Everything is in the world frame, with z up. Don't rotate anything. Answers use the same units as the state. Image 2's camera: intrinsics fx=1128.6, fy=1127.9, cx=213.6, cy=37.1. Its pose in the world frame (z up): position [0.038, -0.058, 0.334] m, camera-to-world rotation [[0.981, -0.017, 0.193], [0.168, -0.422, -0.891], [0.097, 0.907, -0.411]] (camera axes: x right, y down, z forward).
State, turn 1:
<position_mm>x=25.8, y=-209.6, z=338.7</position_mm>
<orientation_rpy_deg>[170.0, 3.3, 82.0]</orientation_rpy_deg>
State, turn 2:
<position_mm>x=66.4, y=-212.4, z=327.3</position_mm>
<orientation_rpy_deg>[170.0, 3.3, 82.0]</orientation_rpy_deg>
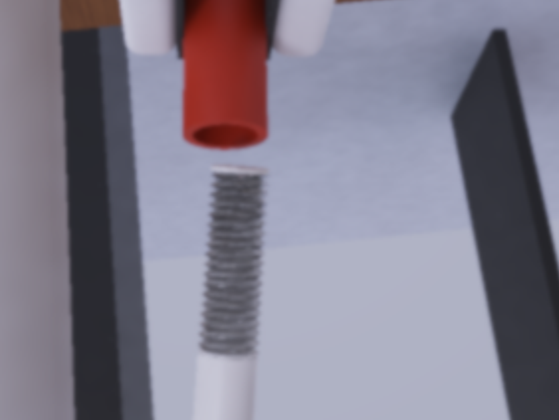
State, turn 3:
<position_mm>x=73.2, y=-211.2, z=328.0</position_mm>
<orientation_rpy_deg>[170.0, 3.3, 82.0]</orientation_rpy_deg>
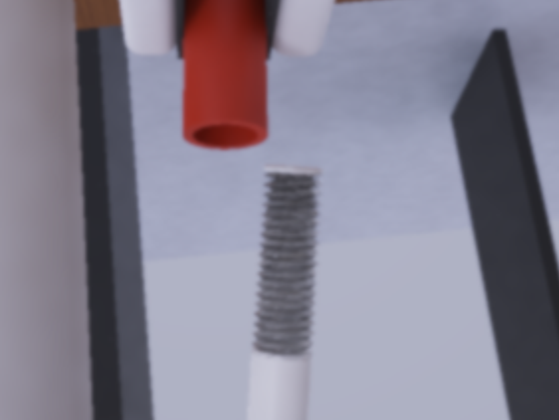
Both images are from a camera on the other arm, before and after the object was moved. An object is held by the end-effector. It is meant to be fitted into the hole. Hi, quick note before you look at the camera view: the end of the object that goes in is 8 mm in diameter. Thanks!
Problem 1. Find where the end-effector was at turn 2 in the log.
x=66.4, y=-212.4, z=327.3
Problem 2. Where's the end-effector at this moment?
x=73.2, y=-211.2, z=328.0
